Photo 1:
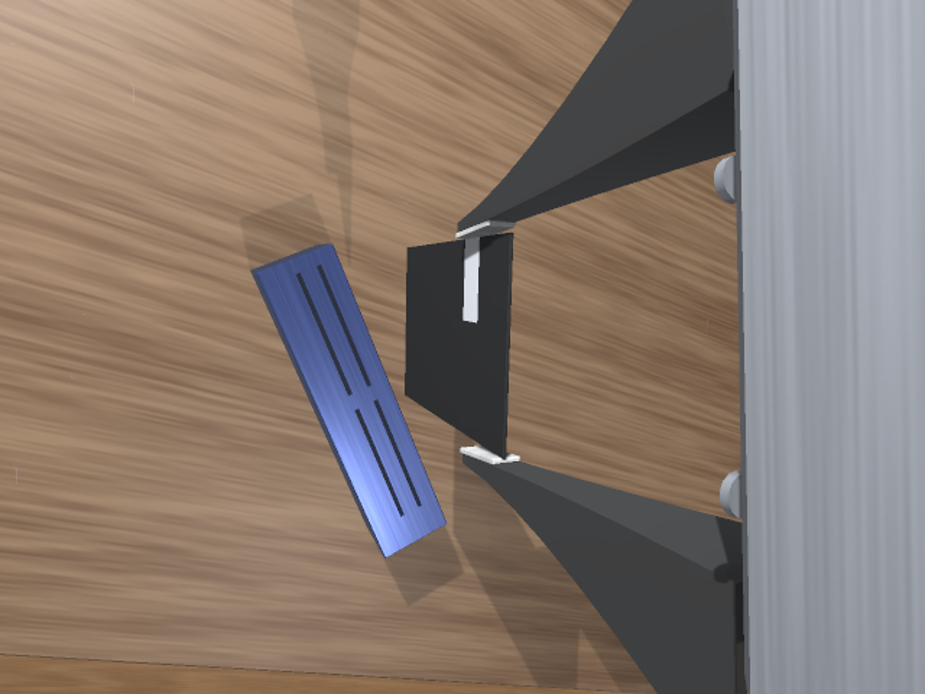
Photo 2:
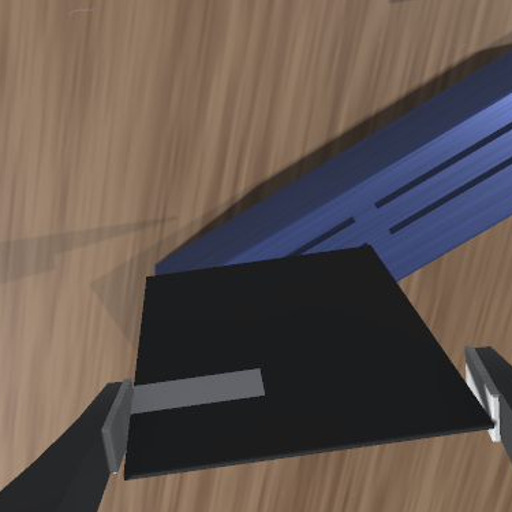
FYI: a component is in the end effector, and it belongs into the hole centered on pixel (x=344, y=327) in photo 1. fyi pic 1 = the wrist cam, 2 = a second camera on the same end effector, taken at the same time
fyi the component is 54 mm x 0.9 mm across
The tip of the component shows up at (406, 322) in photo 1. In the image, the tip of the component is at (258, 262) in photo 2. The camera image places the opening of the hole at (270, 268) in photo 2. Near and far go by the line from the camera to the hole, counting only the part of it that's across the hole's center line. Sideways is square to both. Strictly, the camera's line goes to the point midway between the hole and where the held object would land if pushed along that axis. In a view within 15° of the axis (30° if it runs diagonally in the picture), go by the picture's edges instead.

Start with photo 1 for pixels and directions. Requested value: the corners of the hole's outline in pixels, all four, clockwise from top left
(316, 267), (321, 265), (371, 384), (367, 386)

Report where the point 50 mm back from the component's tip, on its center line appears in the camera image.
(454, 334)

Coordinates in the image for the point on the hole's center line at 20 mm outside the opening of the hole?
(355, 333)

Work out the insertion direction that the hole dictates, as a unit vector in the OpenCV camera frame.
[-0.38, -0.15, 0.91]

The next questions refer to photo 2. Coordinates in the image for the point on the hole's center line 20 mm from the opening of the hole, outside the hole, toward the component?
(280, 291)

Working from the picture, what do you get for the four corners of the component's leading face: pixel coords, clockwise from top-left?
(152, 275), (364, 245), (365, 249), (152, 279)

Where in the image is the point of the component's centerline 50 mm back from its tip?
(281, 349)

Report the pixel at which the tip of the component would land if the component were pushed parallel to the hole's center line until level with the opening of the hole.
(242, 221)

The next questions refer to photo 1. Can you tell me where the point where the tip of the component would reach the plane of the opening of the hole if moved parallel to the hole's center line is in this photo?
(380, 312)

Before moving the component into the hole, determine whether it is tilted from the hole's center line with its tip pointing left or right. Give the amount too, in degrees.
right, 1°

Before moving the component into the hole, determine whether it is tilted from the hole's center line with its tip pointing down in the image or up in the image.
down

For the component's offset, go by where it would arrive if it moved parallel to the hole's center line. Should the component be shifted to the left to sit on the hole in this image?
Yes

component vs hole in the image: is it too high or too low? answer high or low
high

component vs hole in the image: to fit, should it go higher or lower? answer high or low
low

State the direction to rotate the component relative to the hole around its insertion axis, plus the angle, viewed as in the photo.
counterclockwise, 23°

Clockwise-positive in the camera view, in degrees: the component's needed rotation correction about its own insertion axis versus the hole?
-23°

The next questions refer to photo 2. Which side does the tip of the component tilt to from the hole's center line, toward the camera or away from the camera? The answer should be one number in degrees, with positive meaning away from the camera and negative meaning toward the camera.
0

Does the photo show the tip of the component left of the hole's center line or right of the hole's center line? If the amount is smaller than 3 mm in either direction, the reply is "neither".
neither
